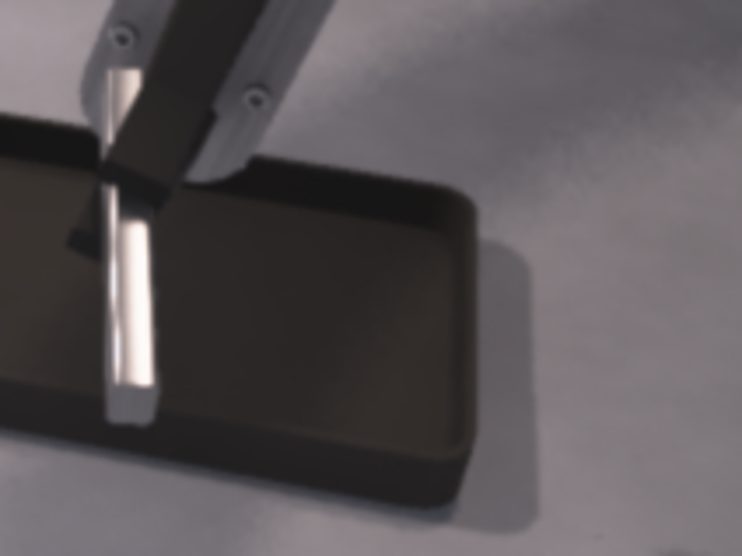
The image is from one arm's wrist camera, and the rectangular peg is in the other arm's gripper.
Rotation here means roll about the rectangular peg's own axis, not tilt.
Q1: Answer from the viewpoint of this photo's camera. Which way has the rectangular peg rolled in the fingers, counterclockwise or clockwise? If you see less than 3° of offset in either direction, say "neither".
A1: counterclockwise
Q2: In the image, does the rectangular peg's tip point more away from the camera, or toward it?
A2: toward
